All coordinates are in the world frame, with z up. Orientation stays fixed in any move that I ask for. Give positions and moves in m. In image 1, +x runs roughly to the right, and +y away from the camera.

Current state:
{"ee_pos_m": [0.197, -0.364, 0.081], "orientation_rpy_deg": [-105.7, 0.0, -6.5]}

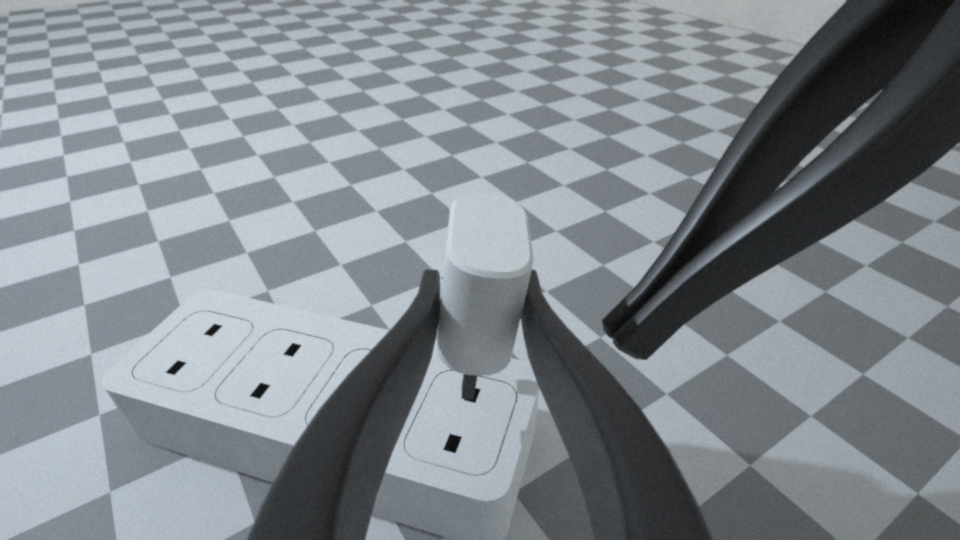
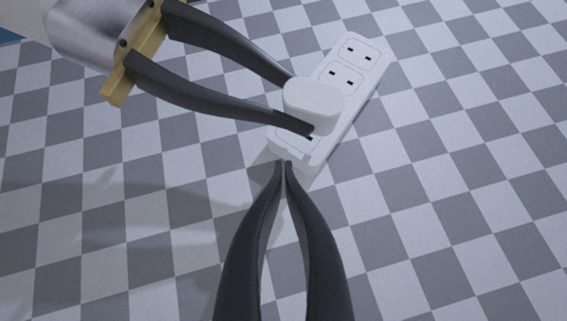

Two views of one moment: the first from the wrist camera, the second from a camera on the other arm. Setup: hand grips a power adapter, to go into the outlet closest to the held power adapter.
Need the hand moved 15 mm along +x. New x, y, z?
[0.212, -0.364, 0.081]
